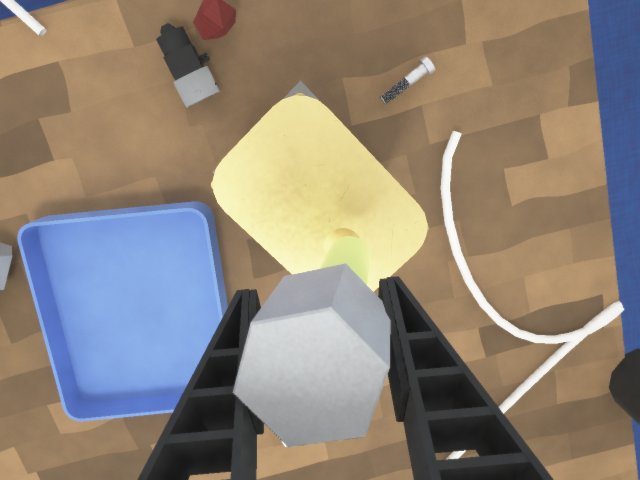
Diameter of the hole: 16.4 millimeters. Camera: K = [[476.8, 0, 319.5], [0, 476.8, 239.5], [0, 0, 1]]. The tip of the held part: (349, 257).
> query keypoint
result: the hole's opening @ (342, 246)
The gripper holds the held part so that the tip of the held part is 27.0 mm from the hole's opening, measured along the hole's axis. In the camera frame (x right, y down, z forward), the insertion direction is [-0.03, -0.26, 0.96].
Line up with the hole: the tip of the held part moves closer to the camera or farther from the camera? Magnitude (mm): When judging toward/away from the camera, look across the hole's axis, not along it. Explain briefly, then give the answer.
Tip at (349, 257), hole at (342, 246)
Gap along the axis ≈ 27.0 mm
Pushed straight in, it lands at (343, 238)
Its miss has a component of 8.0 px closer to the camera
Scale that way ≈ 2.26 px/mm
Offset = 8.0 / 2.26 = 3.5 mm
So: 3.5 mm farther

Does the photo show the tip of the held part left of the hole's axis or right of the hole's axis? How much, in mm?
1.3 mm right

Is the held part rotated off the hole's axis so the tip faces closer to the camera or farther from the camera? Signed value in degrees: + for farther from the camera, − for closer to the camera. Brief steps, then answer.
Tip at (349, 257)
50 mm back along its center line: (332, 306)
If it were straight, that would be at (366, 313)
The difference has a component of 14.2 px closer to the camera
At about 3.43 px/mm, that's 14.2 / 3.43 = 4.1 mm
Its back end leans asin(4.1 / 50) = 5° that way, so its tip points farther from the camera
So: +5

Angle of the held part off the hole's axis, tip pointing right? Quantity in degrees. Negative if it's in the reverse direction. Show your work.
Tip at (349, 257)
50 mm back along its center line: (332, 306)
If it were straight, that would be at (366, 313)
The difference has a component of 30.5 px left
At about 3.72 px/mm, that's 30.5 / 3.72 = 8.2 mm
Its back end leans asin(8.2 / 50) = 9° that way, so its tip points right
So: +9
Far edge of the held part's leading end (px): (355, 277)
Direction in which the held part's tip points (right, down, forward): [0.15, -0.23, 0.96]
